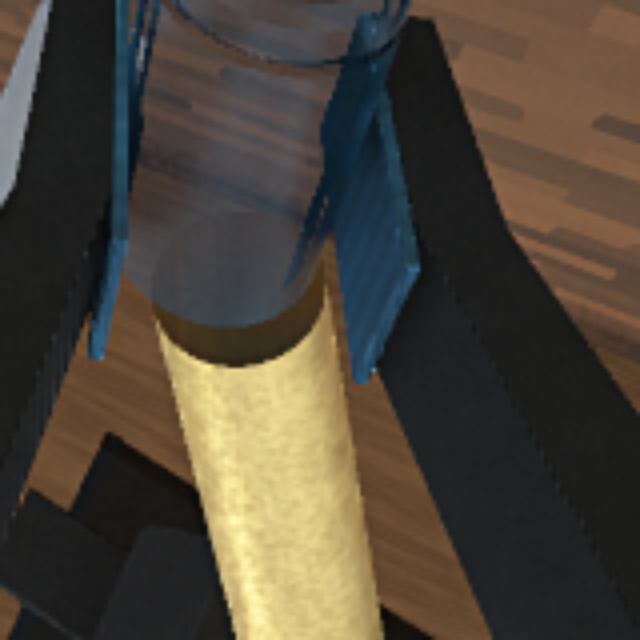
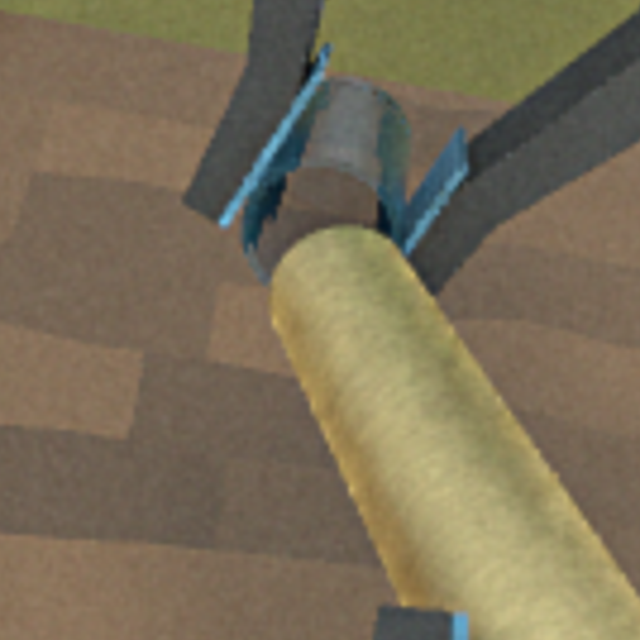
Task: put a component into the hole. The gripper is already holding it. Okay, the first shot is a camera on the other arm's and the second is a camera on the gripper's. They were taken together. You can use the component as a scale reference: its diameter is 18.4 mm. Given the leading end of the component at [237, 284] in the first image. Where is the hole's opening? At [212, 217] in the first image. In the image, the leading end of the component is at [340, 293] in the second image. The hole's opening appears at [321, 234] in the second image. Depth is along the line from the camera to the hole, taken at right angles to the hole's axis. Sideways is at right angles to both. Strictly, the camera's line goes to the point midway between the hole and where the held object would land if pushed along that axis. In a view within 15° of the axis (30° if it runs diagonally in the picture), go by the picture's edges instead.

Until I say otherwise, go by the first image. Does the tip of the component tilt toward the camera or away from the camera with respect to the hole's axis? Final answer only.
Away

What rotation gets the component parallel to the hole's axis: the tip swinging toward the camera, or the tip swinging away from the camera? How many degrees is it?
2° toward

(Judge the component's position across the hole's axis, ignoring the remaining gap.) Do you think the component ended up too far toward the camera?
No

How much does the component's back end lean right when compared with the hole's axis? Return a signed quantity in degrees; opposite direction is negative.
18

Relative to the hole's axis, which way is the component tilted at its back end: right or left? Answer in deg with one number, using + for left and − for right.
-18
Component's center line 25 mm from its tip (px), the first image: [267, 432]
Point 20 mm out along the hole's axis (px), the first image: [183, 324]
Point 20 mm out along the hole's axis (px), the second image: [305, 293]
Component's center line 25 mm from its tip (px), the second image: [393, 387]
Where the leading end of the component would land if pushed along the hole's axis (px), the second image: [347, 256]
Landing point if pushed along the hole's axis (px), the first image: [258, 214]

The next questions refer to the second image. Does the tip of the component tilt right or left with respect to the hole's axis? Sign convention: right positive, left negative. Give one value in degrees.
-18

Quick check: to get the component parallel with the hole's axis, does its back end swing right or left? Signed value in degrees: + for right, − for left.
-18
